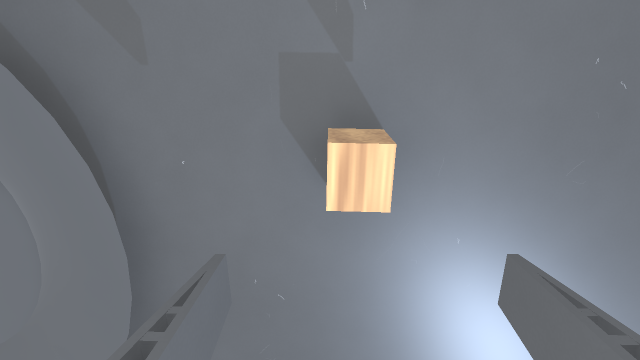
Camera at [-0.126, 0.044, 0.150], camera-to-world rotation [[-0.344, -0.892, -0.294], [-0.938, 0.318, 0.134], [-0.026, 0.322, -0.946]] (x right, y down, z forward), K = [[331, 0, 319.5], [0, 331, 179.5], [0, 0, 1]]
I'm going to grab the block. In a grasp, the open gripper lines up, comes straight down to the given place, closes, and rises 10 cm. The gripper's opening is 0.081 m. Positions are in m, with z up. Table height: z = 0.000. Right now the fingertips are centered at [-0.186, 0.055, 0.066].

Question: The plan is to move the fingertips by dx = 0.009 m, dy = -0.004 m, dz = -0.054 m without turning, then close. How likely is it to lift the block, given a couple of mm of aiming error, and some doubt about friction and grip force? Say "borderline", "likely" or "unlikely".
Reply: likely
